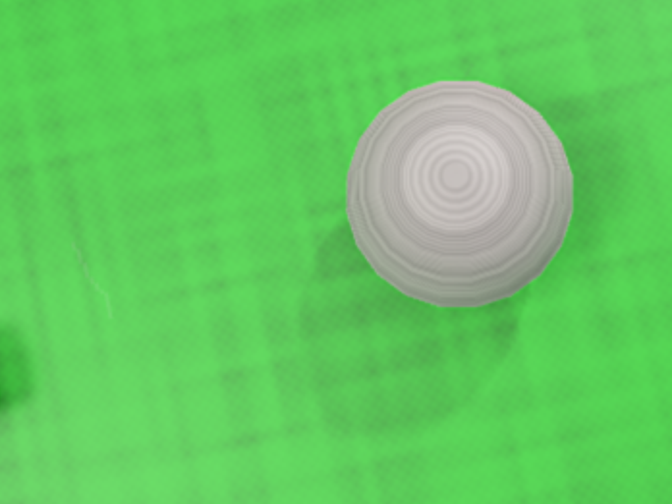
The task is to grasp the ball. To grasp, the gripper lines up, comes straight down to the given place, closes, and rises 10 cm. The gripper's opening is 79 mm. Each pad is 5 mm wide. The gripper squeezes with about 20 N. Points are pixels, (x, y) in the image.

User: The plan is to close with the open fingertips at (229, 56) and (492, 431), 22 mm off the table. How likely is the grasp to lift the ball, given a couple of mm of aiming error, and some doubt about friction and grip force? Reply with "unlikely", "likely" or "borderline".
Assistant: unlikely
